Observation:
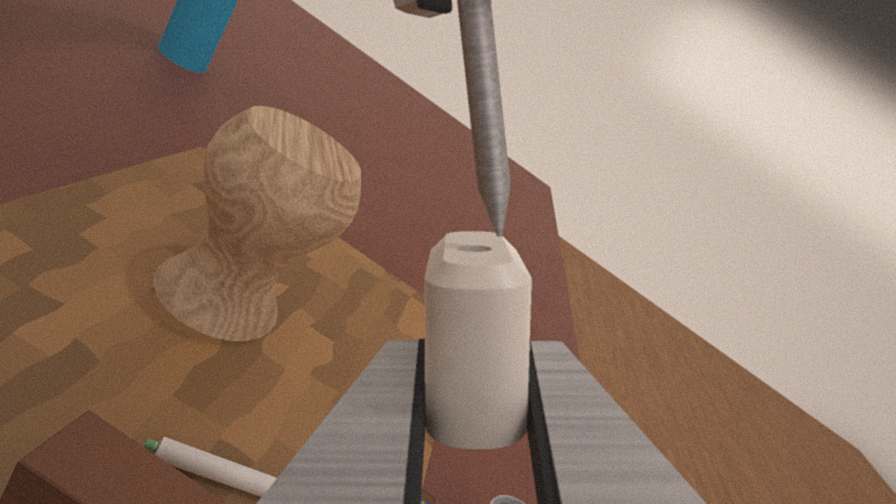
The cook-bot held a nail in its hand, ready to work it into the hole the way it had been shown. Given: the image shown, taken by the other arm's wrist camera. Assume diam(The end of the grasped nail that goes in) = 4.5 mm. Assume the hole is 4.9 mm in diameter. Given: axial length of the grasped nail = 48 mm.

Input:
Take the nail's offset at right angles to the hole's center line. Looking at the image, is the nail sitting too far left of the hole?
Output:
No
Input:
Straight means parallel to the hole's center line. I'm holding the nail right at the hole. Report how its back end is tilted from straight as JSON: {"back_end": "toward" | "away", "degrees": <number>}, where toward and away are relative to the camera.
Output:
{"back_end": "away", "degrees": 7.2}
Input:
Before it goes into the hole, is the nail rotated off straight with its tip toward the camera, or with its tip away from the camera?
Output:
It's rotated with its tip toward the camera.
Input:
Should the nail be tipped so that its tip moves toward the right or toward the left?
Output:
Its tip should move toward the left.
